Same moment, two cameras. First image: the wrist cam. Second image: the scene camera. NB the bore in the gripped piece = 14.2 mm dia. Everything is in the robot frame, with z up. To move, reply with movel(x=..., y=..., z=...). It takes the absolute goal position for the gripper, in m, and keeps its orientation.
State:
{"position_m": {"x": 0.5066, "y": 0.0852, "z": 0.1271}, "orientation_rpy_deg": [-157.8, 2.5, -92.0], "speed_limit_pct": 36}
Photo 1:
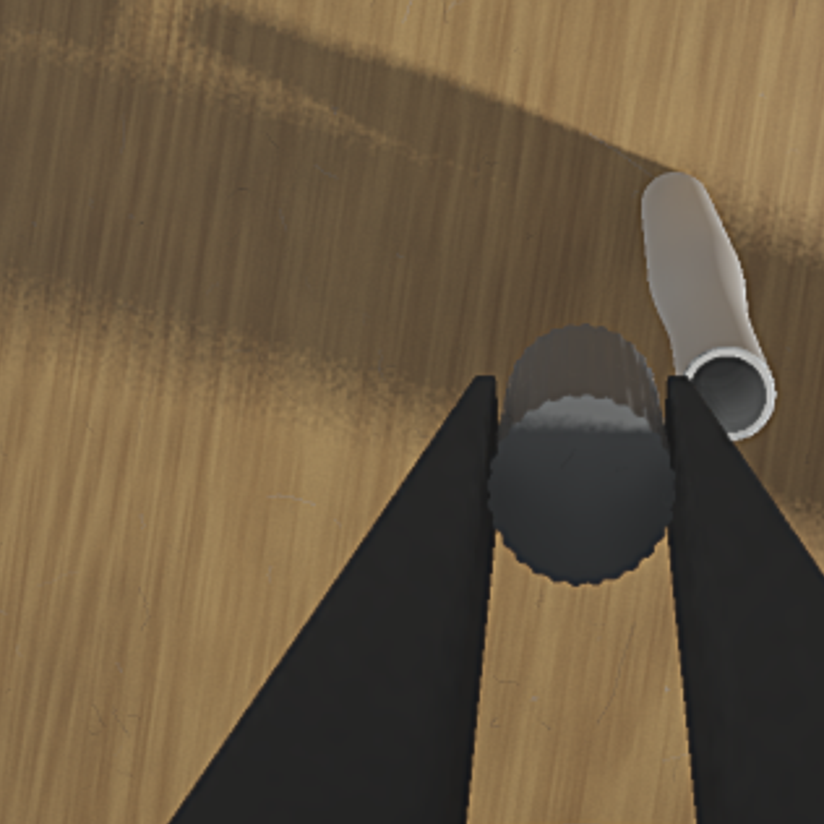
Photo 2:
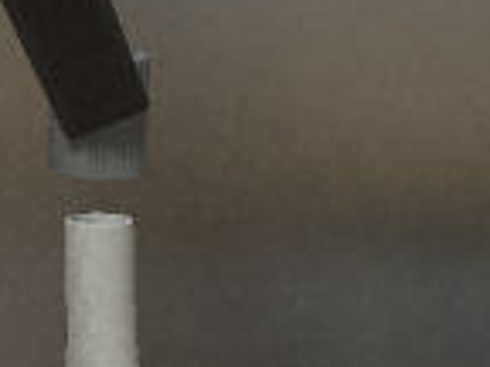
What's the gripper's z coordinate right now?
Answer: 0.1271
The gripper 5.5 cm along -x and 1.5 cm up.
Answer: movel(x=0.4516, y=0.0852, z=0.1421)
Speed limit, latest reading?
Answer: 36%
